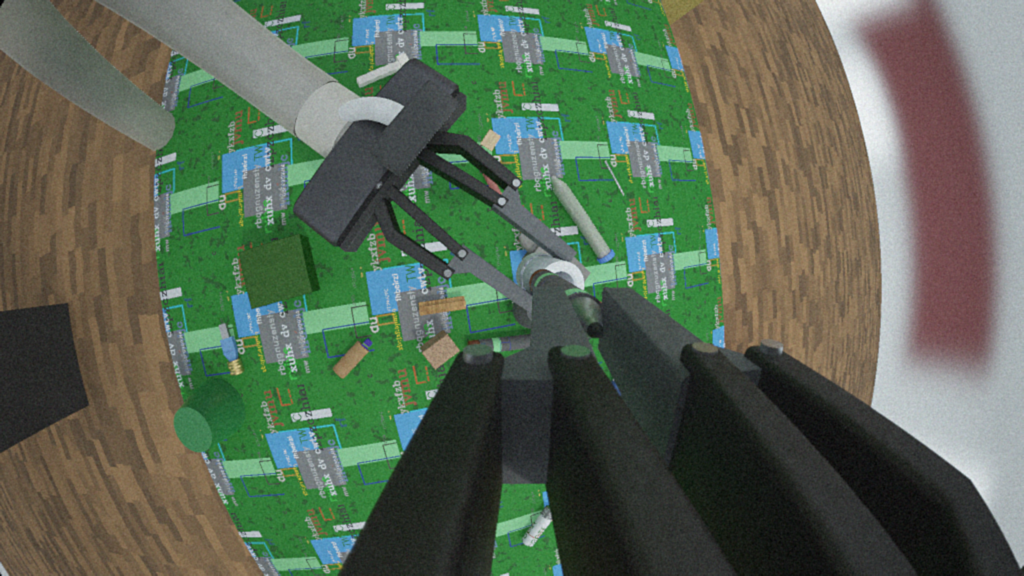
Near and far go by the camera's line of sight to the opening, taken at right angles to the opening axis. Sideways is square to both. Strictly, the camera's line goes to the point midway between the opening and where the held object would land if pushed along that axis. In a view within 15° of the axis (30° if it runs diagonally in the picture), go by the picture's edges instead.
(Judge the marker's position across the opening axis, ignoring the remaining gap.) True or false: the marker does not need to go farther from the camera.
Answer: False
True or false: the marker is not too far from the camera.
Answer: True
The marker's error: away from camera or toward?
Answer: Toward the camera.
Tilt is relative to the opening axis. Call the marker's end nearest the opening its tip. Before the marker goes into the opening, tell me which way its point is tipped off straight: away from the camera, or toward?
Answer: Away
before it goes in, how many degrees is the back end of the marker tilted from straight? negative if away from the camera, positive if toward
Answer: +10°
